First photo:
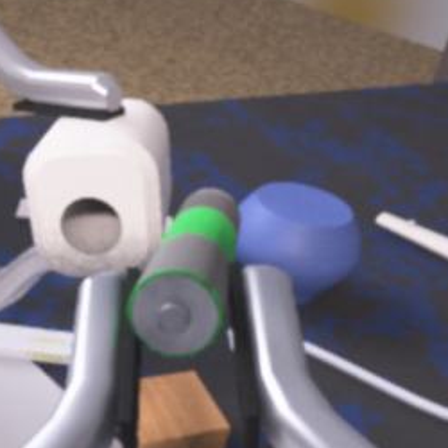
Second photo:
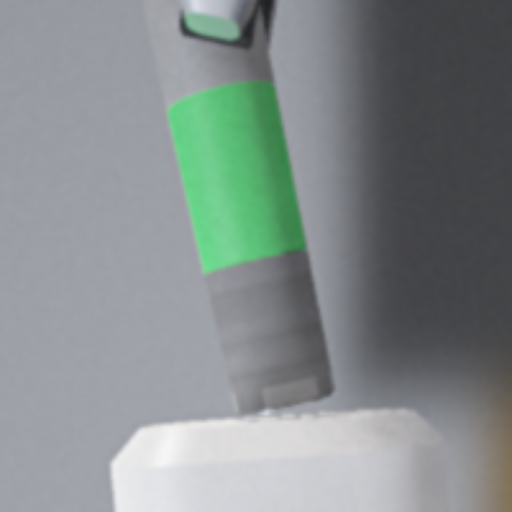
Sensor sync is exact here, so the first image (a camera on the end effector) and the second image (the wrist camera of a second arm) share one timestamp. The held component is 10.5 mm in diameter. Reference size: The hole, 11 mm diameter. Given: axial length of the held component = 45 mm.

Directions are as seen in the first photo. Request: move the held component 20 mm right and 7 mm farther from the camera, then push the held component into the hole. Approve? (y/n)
No. That move goes the wrong way. Swing the held component's tail end 7° right and 7° farther from the camera, pivoting on its tip. Move the held component 20 mm left and 7 mm farther from the camera. Then slide it straight in.
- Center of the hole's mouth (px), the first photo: [91, 226]
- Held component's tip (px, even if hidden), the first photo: [210, 218]
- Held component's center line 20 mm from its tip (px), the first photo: [197, 252]
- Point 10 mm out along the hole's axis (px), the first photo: [81, 250]
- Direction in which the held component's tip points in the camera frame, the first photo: [0.16, -0.36, 0.92]
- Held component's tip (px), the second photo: [286, 404]
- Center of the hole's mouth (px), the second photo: [301, 417]
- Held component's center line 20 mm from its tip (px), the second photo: [242, 199]
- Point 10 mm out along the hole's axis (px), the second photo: [294, 289]
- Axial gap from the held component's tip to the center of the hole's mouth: 1 mm
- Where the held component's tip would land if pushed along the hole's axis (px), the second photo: [287, 414]
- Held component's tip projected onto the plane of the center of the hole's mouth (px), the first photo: [210, 216]
